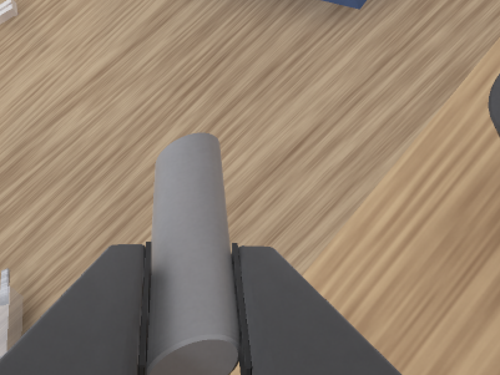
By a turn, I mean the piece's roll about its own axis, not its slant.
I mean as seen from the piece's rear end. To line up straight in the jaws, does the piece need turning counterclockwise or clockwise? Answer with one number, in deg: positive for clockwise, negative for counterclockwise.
32
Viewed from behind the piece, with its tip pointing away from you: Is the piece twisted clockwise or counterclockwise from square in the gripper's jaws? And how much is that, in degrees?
32 deg counterclockwise
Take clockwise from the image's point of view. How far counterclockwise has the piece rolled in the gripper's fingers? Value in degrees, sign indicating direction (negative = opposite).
32
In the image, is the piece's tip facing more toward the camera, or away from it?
away
